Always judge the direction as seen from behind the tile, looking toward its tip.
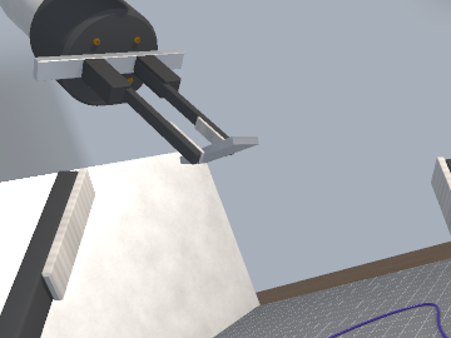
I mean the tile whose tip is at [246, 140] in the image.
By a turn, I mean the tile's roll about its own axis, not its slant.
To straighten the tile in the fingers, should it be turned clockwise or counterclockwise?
Clockwise
